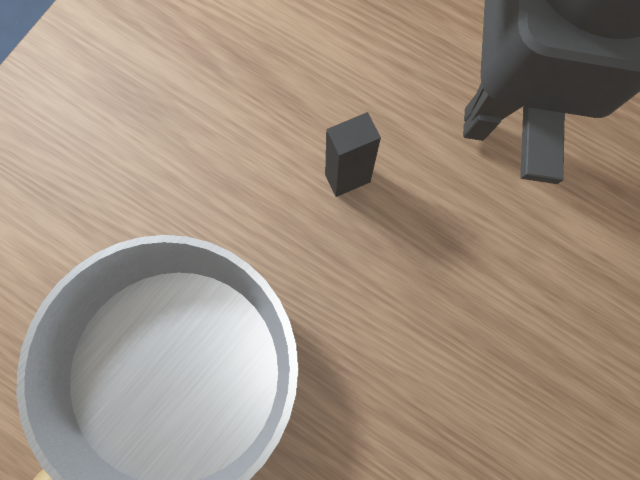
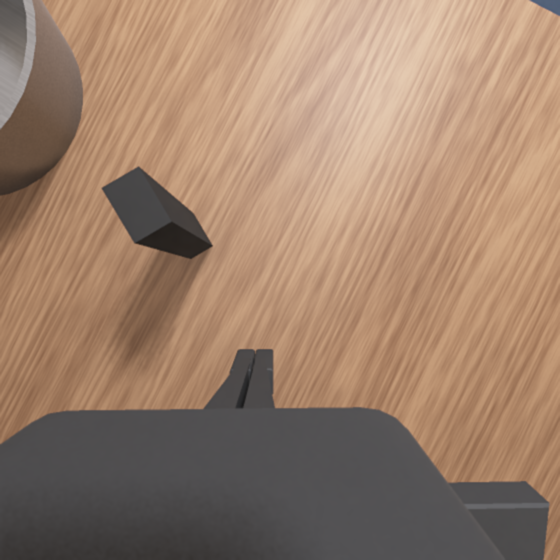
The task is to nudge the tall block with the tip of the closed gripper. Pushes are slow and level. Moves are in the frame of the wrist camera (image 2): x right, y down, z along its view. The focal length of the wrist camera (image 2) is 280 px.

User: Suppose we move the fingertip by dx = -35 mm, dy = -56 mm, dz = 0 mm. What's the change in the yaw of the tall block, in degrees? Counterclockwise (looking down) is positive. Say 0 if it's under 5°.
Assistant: -31
